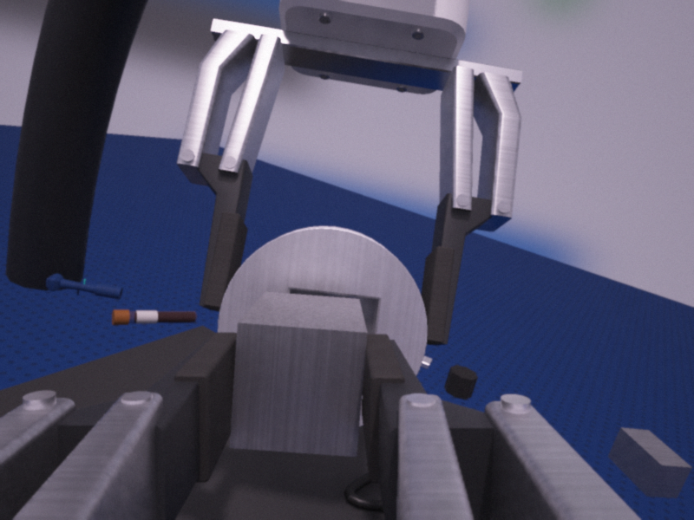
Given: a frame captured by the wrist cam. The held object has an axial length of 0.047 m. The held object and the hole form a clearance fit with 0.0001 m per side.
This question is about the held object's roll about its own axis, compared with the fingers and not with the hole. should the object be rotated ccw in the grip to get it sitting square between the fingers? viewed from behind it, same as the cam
yes

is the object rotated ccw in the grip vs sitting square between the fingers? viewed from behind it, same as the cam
no

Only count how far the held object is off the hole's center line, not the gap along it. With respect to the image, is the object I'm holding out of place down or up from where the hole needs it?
up

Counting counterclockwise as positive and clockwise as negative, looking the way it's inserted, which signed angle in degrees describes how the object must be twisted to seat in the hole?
-2°

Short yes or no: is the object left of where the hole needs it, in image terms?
Yes

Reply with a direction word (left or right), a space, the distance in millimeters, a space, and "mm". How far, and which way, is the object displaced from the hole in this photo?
left 6.3 mm
